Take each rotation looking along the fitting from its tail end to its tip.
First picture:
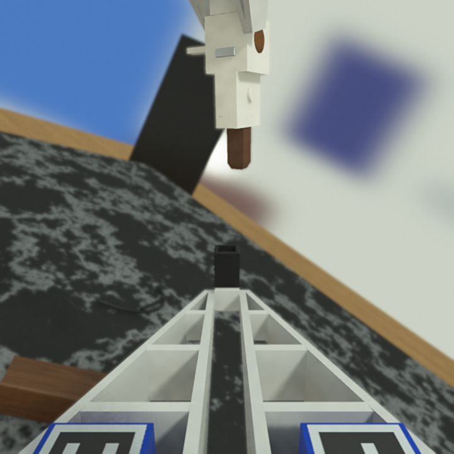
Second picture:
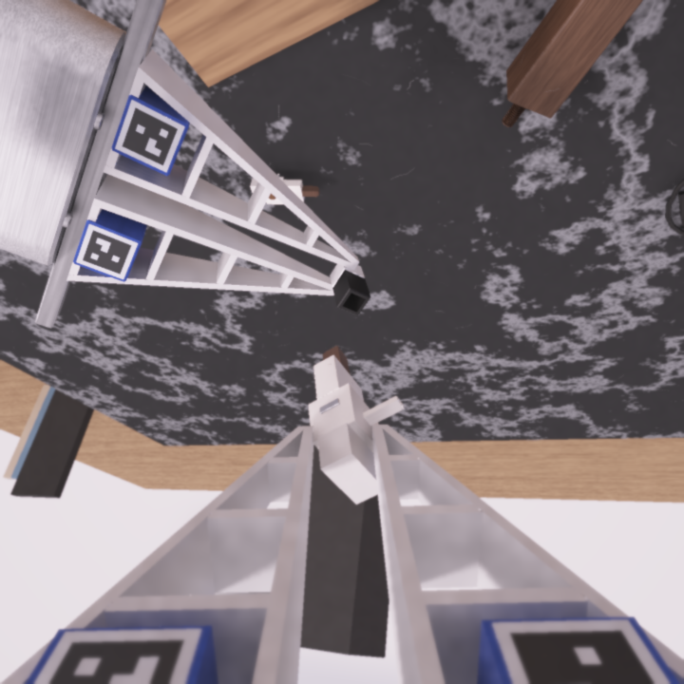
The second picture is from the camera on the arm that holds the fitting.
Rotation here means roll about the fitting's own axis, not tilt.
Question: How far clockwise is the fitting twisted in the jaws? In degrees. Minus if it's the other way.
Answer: -30

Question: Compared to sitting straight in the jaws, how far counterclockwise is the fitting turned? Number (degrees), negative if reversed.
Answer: 30
